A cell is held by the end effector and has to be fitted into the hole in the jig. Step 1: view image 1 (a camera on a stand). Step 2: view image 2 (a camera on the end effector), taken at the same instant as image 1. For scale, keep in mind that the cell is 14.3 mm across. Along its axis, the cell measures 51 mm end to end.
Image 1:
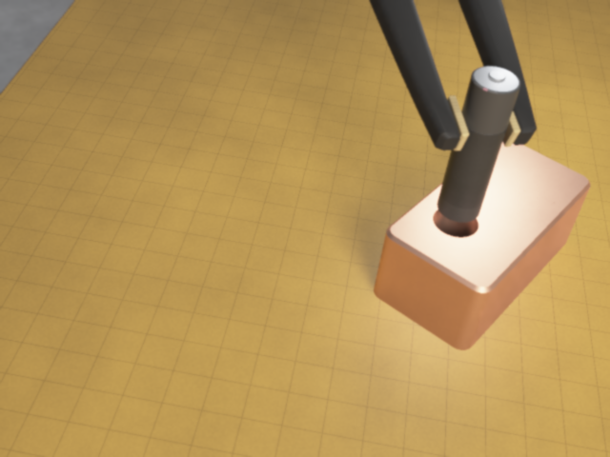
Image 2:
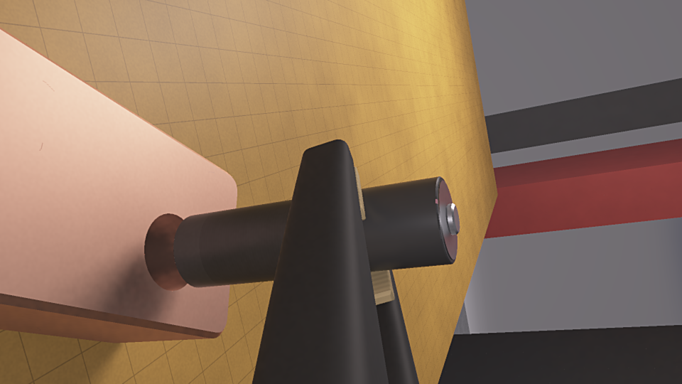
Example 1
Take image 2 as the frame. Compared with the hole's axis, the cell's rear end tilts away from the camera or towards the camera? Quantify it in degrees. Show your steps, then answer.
If it were straight, the cell would be seen about 52° from end-on
It's seen about 52° from end-on
Its rear end leans 52 - 52 = 0°
=> 0 degrees

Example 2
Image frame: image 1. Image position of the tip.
(458, 208)

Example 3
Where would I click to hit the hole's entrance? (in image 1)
(455, 221)

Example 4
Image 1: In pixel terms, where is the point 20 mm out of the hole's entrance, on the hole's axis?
(469, 175)

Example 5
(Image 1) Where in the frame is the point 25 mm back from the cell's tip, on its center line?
(475, 148)

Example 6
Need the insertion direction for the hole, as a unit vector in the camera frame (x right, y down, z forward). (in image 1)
[-0.09, 0.73, 0.68]

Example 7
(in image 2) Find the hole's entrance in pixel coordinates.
(172, 251)

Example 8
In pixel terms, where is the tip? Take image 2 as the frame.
(196, 251)

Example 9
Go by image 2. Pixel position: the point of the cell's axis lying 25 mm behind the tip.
(310, 237)

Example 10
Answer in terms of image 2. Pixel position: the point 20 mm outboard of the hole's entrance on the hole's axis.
(257, 240)

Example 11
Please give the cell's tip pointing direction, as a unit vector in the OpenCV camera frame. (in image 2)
[-0.92, 0.14, 0.37]

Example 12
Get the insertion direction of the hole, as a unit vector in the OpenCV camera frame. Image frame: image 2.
[-0.92, 0.14, 0.37]

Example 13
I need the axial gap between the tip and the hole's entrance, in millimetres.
5.8

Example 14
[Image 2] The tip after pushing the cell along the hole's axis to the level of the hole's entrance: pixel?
(173, 254)

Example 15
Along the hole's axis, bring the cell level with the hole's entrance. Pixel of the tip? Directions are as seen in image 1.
(454, 221)
